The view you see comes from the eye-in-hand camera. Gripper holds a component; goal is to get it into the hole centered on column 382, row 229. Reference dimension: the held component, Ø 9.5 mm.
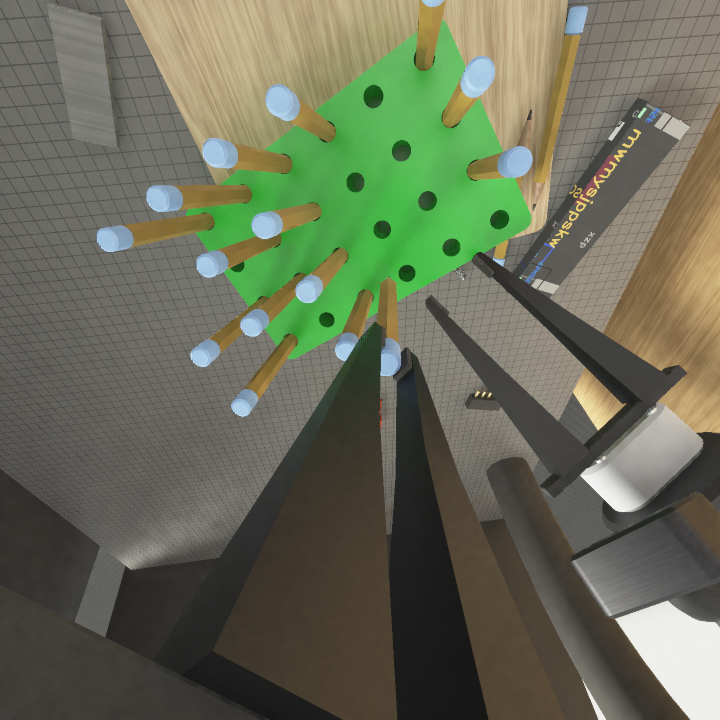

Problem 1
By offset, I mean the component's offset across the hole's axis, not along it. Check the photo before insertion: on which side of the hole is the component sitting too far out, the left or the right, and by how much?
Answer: The right, 5.0 mm
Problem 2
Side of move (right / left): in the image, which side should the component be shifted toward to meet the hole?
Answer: Left
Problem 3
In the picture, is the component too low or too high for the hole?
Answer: It's too low in the picture.
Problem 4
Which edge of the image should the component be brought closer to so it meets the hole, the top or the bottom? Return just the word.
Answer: top
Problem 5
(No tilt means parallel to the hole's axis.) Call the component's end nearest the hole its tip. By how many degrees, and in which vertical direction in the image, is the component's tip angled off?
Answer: 2° up
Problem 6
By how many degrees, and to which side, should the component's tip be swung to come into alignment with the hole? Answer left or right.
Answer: 2 degrees, right
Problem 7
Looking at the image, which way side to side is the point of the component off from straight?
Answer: Left
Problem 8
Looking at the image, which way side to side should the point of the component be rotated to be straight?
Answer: Right
